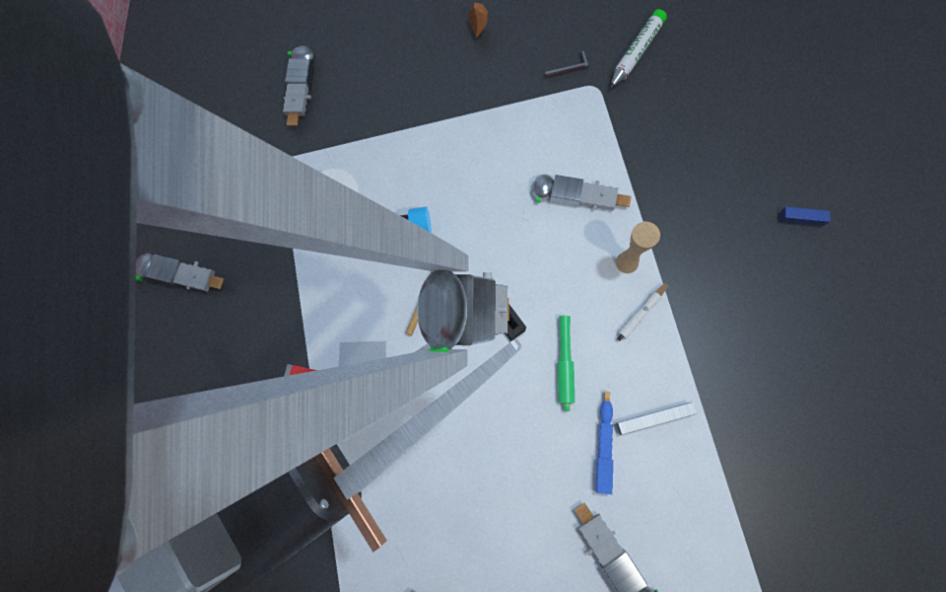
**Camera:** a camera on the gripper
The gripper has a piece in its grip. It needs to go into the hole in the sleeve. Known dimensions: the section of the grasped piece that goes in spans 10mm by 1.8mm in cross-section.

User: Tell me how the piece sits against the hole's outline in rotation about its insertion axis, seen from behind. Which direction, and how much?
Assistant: Clockwise, 38 degrees
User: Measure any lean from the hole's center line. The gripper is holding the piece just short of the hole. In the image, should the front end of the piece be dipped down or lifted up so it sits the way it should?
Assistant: down
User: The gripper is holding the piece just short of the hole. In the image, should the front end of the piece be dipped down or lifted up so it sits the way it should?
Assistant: down
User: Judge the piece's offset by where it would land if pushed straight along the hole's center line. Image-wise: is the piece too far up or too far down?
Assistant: Too far up
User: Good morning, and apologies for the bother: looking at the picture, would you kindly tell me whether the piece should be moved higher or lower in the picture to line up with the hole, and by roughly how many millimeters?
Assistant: Lower, by 1.6 mm
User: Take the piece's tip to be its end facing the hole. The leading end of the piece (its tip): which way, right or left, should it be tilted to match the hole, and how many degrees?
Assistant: Left, 15°
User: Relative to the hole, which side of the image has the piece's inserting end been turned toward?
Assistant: Right
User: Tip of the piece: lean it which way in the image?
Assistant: Left
